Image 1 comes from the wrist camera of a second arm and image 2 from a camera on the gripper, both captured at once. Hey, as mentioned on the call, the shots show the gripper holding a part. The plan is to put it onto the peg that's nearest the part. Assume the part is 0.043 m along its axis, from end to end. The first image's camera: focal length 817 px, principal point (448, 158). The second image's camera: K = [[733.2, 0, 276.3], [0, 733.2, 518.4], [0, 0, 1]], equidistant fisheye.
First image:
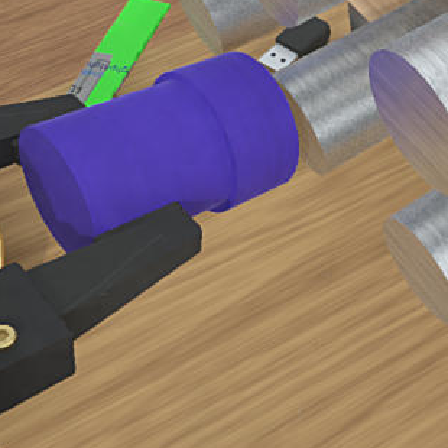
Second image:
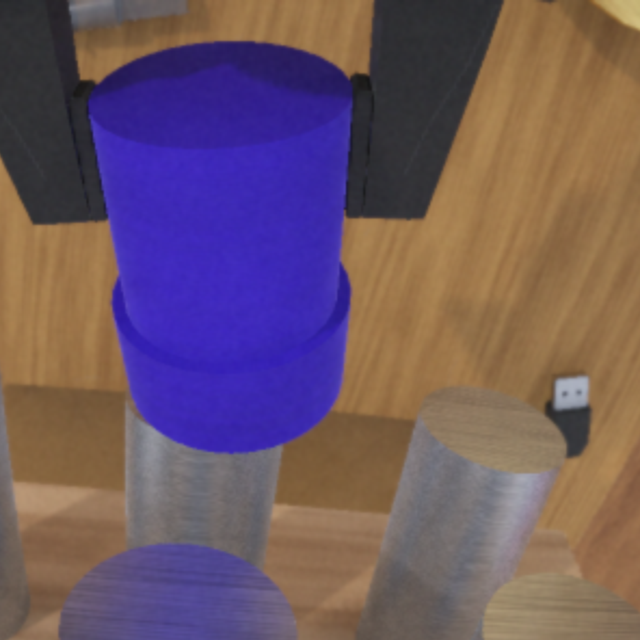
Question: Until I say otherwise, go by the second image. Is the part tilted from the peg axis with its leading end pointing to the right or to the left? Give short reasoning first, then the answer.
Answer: Leading end at (235, 369)
30 mm back along its center line: (225, 190)
If it were straight, that would be at (258, 161)
The difference has a component of 30.2 px to the left
At about 8.52 px/mm, that's 30.2 / 8.52 = 3.5 mm
Its tail end leans asin(3.5 / 30) = 7° that way, so its leading end points to the right
Answer: Right

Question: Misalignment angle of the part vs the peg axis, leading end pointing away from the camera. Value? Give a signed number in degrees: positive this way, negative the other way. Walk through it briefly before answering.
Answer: If it were straight, the part would be seen about 61° from end-on
It's seen about 43° from end-on
Its tail end leans 61 - 43 = 18° nearer to the camera, so its leading end points further from the camera
Answer: 18

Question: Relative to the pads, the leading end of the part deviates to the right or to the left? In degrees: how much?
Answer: 0 deg

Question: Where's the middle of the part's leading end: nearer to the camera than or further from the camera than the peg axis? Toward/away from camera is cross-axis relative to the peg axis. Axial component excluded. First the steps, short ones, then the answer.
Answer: The second image: leading end at (235, 369), peg at (207, 394)
The first image: leading end at (254, 119), peg at (294, 126)
Let g be the gap along the axis, d the offset away from the second image's camera, and s the offset to the right in the second image
s ≈ 3.8 mm
In the second image it looks 3.9 mm out along the axis: 0.86 g + 0.52 d - 0.01 s = 3.9
In the first image it looks -5.5 mm across the axis (down is positive): 0.62 d - 0.79 s = -5.5
Solving: g = 7.0 mm, d = -4.0 mm
Answer: Nearer
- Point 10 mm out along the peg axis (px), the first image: (255, 148)
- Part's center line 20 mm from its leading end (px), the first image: (171, 152)
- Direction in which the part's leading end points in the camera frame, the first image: [0.67, -0.35, 0.66]
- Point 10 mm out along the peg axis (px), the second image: (212, 335)
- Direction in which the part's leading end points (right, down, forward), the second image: [0.00, 0.52, 0.85]
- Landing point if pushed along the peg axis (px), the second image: (231, 410)
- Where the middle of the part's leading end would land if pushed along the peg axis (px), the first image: (283, 104)

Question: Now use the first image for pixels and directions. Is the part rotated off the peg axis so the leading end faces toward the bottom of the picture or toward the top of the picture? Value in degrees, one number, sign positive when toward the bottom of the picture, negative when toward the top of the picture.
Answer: 6
